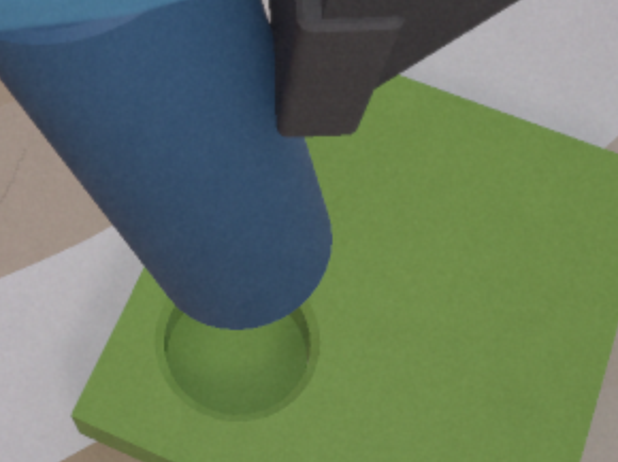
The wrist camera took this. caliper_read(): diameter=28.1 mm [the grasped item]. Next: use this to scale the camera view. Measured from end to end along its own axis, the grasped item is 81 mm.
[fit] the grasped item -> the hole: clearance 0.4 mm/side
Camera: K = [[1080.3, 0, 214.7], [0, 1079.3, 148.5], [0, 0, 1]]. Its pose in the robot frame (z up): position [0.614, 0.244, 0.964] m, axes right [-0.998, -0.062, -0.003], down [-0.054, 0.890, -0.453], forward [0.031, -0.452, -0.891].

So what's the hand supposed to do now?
Tilt the grasped item's tail end 12° to the right, pivoting on its lower end. Then slide it straight in.
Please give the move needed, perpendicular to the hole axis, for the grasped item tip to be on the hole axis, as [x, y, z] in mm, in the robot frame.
[-0.2, -0.1, 0.0]
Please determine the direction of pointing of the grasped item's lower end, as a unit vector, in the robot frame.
[-0.21, -0.01, -0.98]
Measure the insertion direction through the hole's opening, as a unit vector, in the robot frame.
[0.00, 0.00, -1.00]
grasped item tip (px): [241, 241]
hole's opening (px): [237, 338]
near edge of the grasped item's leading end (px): [237, 329]
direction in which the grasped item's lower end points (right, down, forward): [0.21, 0.44, 0.87]
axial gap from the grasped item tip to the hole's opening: 51 mm
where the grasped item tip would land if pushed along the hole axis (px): [236, 339]
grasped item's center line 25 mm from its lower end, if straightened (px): [244, 171]
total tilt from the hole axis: 12°
